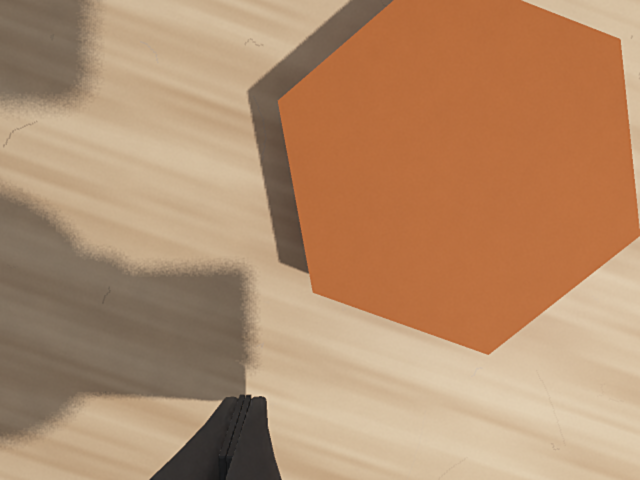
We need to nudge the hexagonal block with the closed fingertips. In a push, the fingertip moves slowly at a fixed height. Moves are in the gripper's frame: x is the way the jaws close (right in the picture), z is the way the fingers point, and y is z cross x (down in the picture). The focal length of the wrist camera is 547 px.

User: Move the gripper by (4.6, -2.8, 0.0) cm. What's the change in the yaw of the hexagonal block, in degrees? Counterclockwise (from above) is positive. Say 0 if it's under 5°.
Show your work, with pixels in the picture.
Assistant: The push goes from (246, 412) to (438, 296).
In the picture, it goes mostly right.
The center of mass is at (451, 169).
The push's line passes below the center of mass.
Pushing right, below the center of mass, turns it counterclockwise.
Answer: 14
